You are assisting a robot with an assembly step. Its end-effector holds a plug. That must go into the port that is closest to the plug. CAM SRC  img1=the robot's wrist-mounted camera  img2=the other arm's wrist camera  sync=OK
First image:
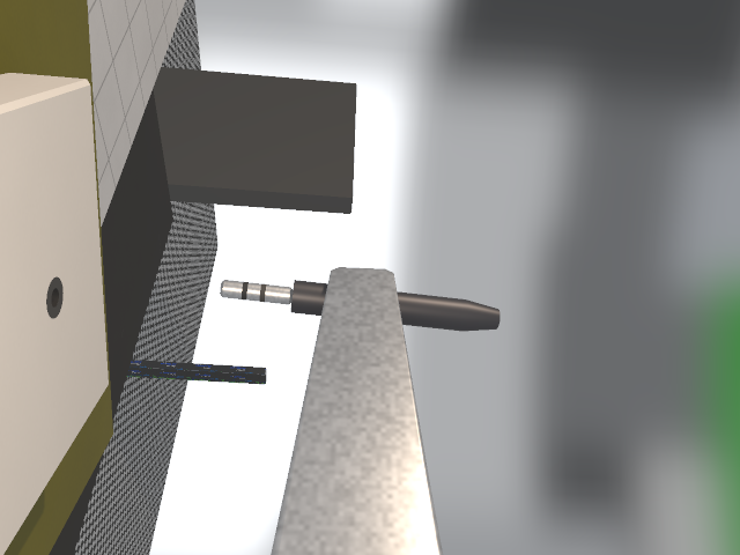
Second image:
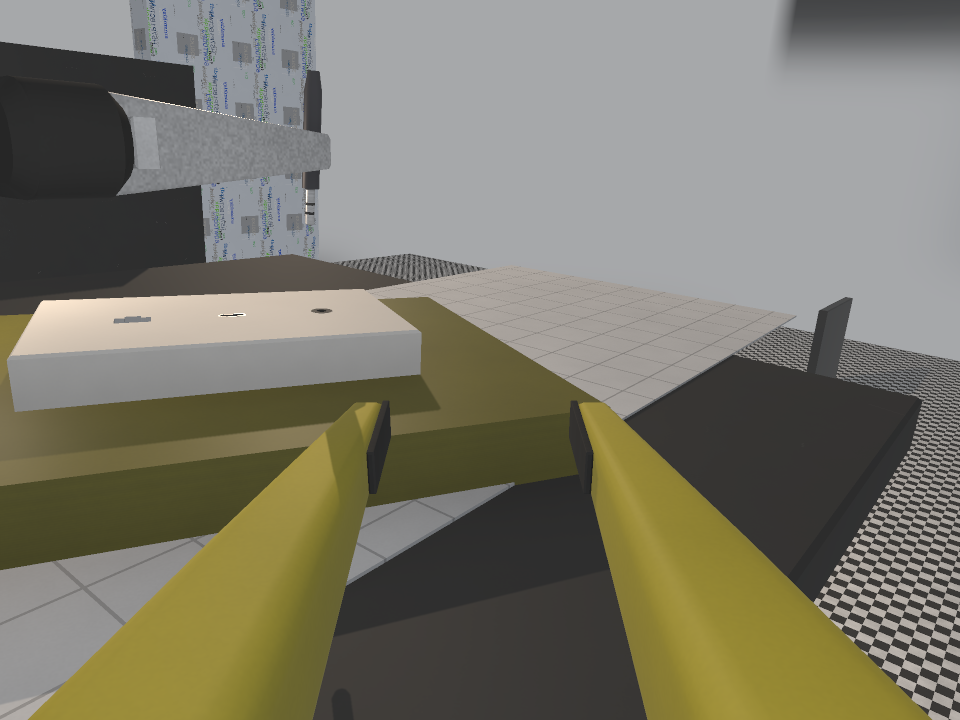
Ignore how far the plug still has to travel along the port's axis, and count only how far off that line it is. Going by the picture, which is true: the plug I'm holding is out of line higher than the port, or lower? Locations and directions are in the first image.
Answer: higher
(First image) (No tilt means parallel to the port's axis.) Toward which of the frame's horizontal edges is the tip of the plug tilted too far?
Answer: Toward the top edge
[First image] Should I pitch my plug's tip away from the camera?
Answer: Yes.
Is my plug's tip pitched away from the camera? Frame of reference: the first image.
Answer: No.
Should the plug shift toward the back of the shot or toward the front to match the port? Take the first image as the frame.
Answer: Toward the back
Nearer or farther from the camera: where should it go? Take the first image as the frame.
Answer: farther
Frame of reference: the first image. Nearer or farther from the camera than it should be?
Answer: nearer
